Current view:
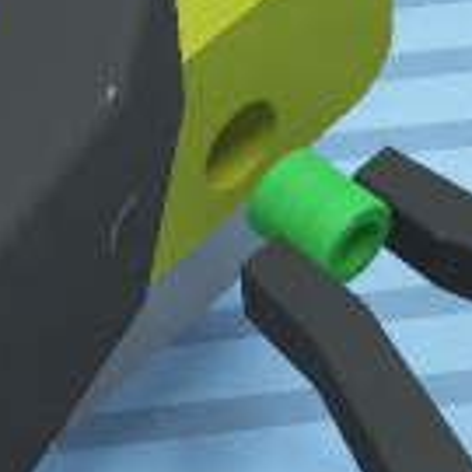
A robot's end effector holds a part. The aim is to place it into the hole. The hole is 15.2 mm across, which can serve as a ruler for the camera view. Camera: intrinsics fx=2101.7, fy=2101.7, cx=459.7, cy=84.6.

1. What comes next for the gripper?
Tilt the part's back end 3 degrees up in the image, pivoting on its leading end. Shift the part 2.0 mm up in the image and 1.2 mm toward the camera. Then guide it straight in.

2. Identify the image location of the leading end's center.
(283, 191)

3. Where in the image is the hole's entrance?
(241, 145)

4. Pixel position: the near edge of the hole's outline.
(220, 130)

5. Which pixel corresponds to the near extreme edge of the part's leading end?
(263, 177)

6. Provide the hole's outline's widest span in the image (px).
103 px

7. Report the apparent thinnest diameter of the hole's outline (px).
49 px

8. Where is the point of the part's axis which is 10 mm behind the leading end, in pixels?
(332, 228)

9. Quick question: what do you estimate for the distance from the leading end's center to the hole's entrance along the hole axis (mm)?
9.4 mm

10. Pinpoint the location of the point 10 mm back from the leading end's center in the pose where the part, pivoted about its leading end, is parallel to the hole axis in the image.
(335, 225)

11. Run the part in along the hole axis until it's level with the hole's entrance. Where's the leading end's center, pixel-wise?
(236, 158)
